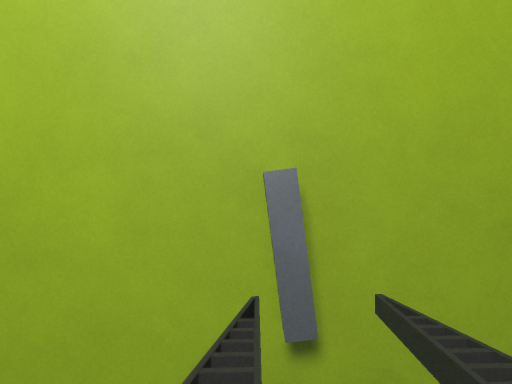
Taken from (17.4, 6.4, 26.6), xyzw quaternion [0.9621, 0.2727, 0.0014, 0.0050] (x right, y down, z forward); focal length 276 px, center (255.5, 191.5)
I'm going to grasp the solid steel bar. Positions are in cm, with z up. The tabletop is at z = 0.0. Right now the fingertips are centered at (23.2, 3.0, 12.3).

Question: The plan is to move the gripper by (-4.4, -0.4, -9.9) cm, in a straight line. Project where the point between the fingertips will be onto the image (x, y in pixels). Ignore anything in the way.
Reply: (246, 235)

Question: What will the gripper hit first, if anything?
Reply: The solid steel bar

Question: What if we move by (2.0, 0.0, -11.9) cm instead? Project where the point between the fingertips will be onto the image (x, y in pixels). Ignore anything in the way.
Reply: (306, 262)

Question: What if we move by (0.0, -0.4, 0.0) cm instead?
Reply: (312, 311)

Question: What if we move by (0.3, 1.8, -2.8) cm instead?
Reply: (325, 263)

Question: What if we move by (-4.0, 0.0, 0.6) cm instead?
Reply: (252, 267)
